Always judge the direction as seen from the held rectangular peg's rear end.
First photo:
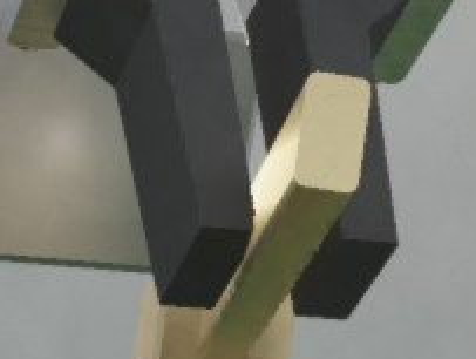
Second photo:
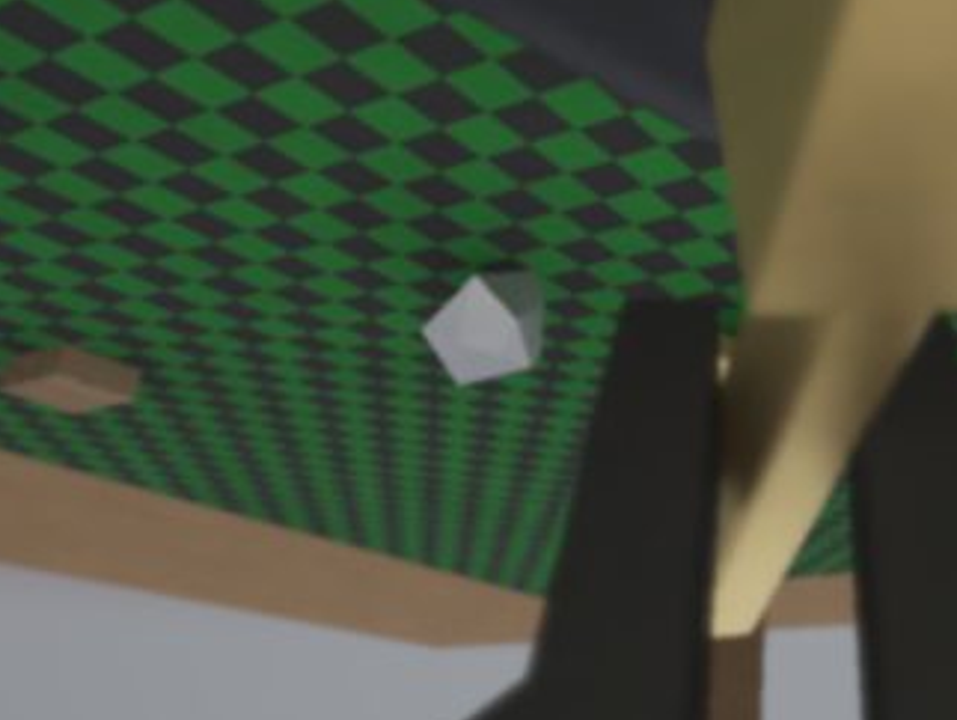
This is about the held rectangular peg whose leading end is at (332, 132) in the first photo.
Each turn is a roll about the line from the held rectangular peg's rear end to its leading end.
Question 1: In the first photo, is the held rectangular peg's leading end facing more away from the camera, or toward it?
toward
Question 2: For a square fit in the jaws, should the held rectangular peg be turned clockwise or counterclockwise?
clockwise
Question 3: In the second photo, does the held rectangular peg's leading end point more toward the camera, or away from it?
away
